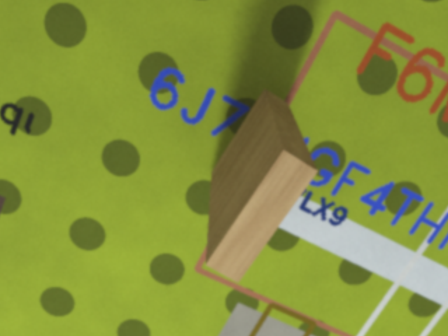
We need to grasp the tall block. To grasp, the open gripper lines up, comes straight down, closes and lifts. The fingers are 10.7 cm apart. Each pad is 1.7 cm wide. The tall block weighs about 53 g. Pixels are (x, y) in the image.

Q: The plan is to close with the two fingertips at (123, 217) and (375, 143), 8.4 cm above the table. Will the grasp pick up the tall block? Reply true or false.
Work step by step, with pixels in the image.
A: Way in: clear.
The fingers overlap it by 3.1 cm from their tips.
Width at the pads: 2.4 cm
Once gripped, the pads press on it head-on.
Weight: about 53 g
Center of mass: (253, 171), 0.8 cm horizontally from the middle of where it's gripped
The pads can hold that.
Answer: true
